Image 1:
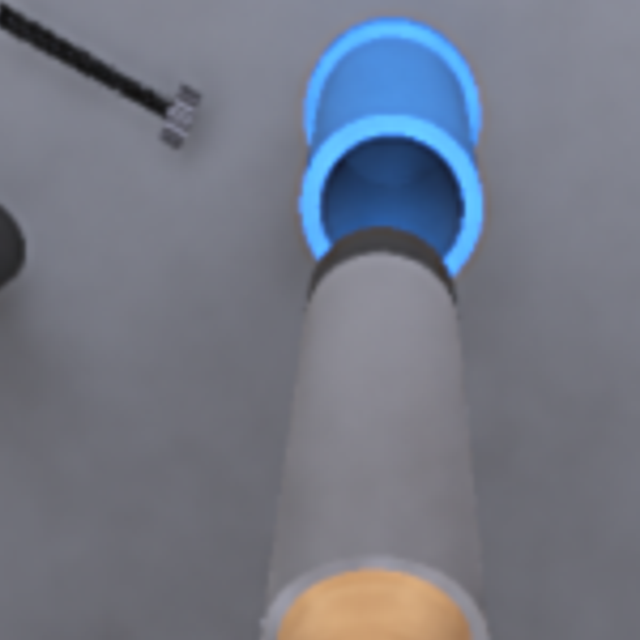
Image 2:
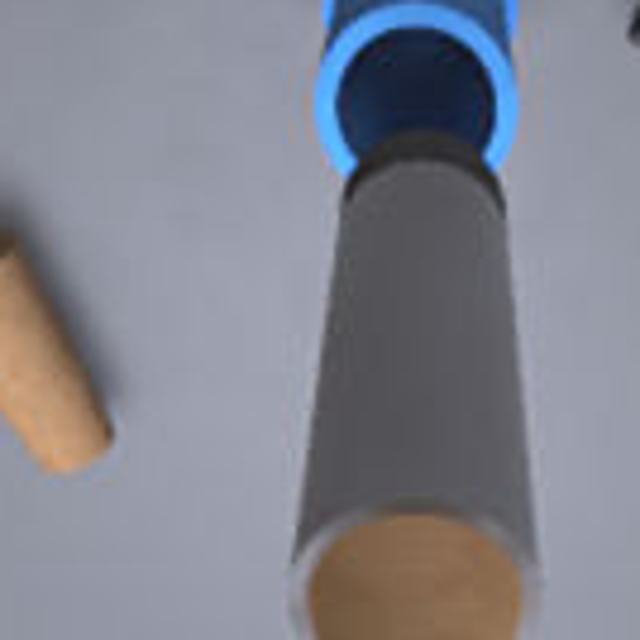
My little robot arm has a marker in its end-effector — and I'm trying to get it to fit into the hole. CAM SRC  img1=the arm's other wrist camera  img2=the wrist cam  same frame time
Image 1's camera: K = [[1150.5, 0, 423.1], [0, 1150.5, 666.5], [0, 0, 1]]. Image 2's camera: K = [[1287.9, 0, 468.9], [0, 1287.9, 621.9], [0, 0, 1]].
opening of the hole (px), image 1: x=391, y=211
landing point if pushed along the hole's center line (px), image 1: x=383, y=210
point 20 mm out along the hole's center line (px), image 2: x=414, y=173
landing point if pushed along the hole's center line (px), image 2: x=425, y=111
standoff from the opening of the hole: 29.3 mm
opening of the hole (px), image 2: x=416, y=111
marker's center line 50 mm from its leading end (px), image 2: x=418, y=467
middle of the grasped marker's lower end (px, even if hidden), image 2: x=423, y=208
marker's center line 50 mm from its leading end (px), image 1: x=377, y=528
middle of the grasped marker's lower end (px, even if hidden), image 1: x=382, y=296
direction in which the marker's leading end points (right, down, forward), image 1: [-0.02, -0.66, 0.75]
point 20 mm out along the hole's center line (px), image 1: x=391, y=267
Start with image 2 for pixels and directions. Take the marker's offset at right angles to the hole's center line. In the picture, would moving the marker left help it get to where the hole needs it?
Yes
